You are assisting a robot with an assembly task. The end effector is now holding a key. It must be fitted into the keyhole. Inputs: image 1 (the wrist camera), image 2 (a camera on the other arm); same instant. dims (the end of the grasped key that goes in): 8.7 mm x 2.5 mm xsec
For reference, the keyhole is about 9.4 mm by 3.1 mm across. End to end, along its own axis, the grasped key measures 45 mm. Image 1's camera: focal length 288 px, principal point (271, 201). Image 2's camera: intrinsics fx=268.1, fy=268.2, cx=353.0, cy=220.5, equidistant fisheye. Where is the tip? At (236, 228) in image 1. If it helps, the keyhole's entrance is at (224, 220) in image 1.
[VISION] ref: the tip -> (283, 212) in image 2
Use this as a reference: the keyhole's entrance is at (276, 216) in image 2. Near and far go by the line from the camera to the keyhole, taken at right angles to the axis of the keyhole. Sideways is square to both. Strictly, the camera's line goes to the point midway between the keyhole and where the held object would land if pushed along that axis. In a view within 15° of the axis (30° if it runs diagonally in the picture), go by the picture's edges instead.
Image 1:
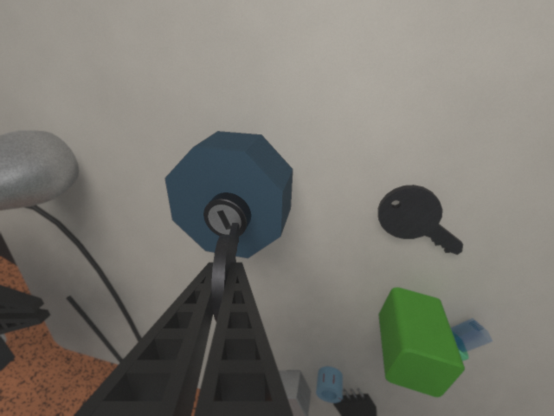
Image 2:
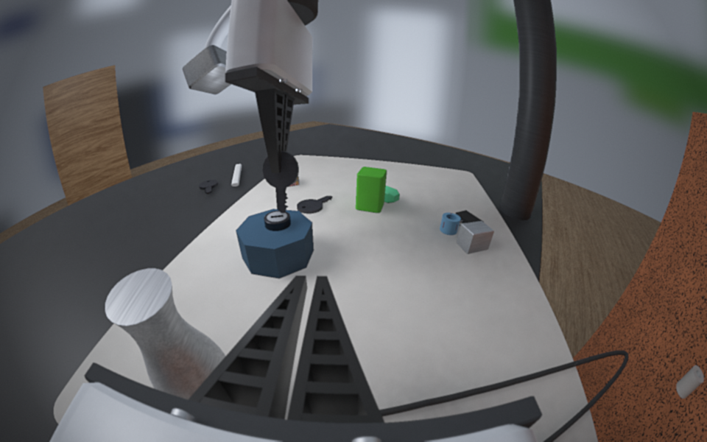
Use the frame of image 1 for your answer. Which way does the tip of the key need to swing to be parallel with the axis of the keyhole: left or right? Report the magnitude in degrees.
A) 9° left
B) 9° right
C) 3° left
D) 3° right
B
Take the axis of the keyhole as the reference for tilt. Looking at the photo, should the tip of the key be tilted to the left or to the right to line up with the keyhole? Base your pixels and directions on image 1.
To the right.
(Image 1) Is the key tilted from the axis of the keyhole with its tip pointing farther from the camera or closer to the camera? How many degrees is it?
10° farther
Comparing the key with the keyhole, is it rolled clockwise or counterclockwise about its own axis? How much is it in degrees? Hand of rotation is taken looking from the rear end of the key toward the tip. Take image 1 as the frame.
21° clockwise
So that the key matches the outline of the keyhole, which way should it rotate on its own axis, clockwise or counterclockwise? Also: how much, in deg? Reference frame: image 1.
21° counterclockwise
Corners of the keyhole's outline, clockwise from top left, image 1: (216, 211), (223, 209), (232, 228), (226, 229)
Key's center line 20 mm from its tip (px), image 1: (230, 256)
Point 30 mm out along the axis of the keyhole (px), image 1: (191, 266)
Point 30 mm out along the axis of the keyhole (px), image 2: (272, 177)
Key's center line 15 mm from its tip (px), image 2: (281, 192)
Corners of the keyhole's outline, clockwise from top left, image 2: (270, 216), (283, 214), (283, 216), (270, 218)
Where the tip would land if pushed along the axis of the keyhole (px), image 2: (283, 213)
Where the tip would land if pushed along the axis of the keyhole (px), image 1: (236, 227)
